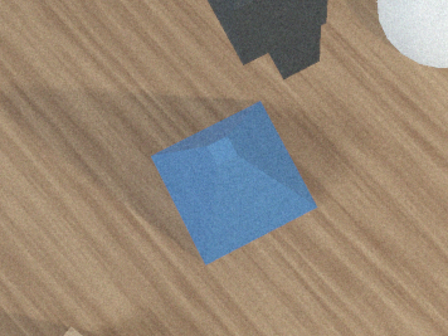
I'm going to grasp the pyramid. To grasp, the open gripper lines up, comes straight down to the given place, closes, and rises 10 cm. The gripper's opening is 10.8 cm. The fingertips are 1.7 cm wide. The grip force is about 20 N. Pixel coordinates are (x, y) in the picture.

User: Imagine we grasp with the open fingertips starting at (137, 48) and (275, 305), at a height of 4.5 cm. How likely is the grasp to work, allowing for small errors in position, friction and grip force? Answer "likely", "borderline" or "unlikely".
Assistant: likely
